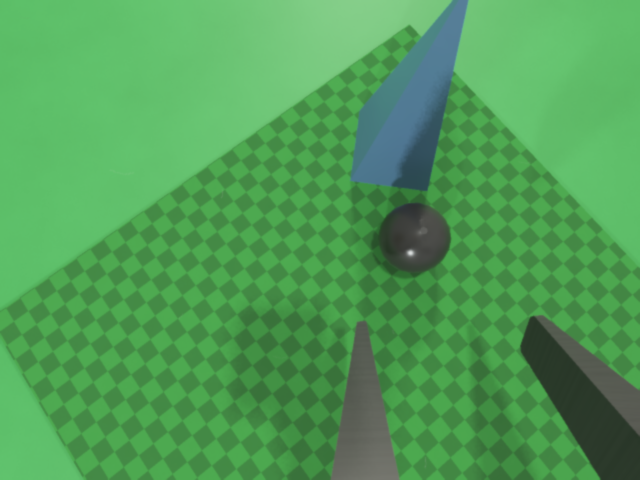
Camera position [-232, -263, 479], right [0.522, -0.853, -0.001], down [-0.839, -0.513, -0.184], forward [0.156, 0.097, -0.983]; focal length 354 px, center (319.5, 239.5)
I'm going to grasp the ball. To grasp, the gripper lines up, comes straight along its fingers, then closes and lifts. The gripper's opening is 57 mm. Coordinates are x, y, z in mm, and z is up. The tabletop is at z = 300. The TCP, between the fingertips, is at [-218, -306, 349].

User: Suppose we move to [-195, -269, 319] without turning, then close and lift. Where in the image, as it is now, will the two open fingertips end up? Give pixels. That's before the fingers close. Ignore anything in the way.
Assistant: [312, 243] and [436, 239]

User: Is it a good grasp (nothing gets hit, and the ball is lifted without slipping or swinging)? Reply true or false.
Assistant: false
